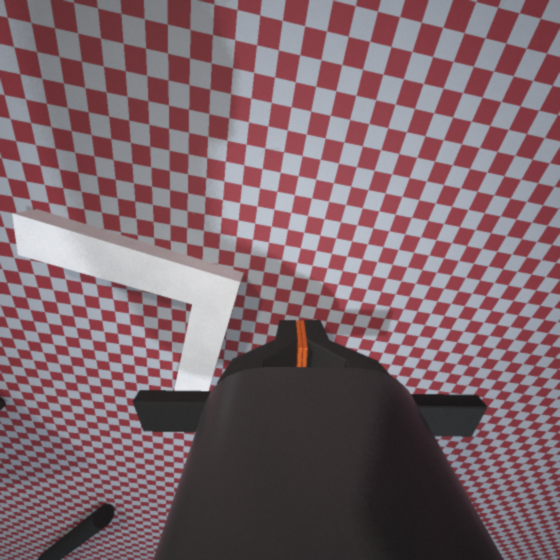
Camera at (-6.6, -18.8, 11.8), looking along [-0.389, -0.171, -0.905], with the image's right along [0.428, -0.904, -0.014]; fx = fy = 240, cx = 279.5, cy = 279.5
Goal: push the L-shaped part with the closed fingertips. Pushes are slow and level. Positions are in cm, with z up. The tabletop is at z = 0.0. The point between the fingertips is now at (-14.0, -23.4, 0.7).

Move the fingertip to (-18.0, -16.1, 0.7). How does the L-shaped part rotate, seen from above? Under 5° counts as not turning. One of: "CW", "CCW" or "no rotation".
CW

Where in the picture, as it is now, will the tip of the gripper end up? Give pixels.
(157, 340)

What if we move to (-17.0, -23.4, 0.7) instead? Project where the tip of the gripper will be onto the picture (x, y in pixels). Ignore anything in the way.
(277, 369)

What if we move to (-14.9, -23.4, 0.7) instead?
(291, 345)
